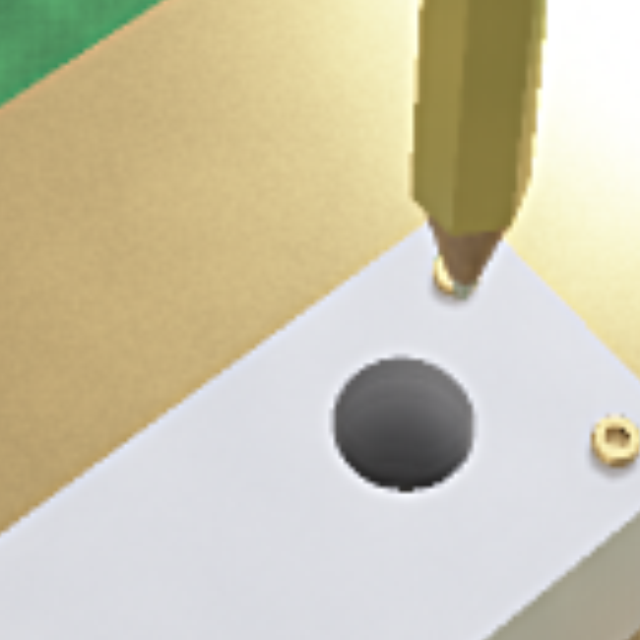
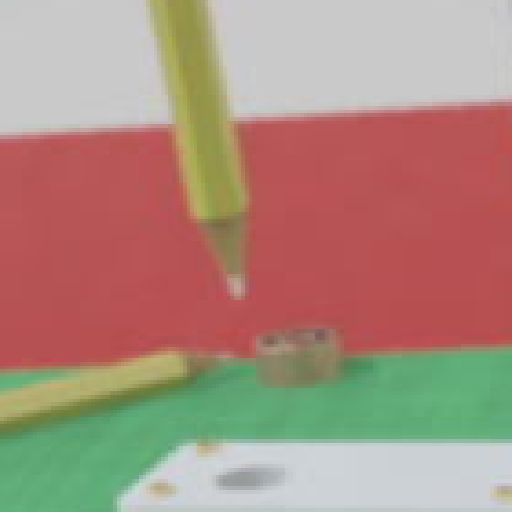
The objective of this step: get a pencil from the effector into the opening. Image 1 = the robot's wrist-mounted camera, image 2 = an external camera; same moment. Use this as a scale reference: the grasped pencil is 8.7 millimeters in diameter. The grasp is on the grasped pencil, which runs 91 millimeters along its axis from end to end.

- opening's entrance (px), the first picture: (403,423)
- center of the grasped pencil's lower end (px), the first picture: (462,295)
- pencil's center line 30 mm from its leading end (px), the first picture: (481,41)
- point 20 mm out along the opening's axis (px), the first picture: (413,309)
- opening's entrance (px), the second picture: (252,478)
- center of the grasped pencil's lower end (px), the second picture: (237,296)
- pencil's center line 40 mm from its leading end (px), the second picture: (185,38)
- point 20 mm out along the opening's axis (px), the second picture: (238,351)
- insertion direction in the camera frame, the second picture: [0.11, 0.95, 0.30]
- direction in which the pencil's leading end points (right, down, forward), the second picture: [0.19, 0.92, 0.35]
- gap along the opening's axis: 27.5 mm
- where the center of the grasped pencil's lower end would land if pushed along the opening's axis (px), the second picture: (257,469)
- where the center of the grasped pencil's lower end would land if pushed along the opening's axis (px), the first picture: (443,454)
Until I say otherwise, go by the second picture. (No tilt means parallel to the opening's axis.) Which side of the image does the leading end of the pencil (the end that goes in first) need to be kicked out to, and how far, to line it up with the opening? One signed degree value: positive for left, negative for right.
5°
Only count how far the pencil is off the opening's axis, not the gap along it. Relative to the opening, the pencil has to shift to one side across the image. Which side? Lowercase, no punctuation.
left
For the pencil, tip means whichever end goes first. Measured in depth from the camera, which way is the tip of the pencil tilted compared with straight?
Away from the camera
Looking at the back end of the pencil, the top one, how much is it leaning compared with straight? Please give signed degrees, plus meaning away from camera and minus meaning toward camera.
-3°
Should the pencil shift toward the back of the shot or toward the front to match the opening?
Toward the front
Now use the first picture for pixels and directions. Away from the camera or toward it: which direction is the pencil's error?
Toward the camera.
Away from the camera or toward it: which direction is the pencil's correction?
Away from the camera.
